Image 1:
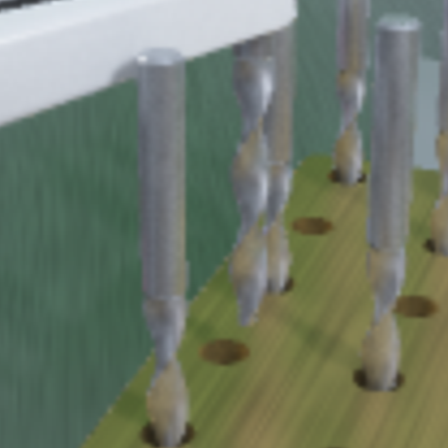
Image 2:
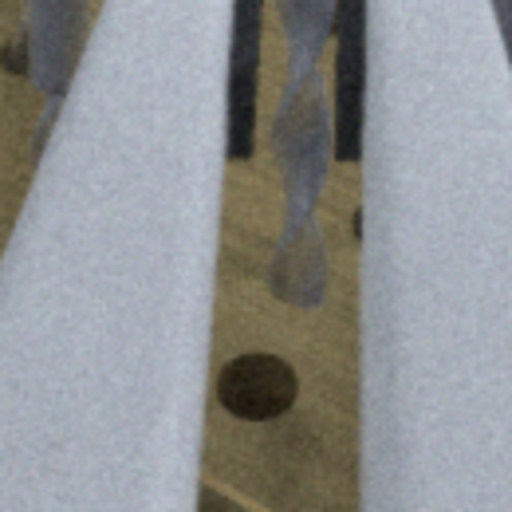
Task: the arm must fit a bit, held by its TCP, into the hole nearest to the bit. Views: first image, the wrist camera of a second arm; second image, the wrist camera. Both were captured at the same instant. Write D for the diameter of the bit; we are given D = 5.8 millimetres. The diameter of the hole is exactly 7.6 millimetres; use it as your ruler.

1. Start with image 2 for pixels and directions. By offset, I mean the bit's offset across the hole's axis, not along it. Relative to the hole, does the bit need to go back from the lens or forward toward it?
Forward toward the lens, 3 mm.
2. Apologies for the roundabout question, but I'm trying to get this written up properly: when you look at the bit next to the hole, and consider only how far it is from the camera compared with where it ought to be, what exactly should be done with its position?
Move it closer to the camera
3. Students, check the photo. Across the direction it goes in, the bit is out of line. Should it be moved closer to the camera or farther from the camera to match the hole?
Closer
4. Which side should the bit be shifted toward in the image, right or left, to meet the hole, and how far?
Left, 3 mm
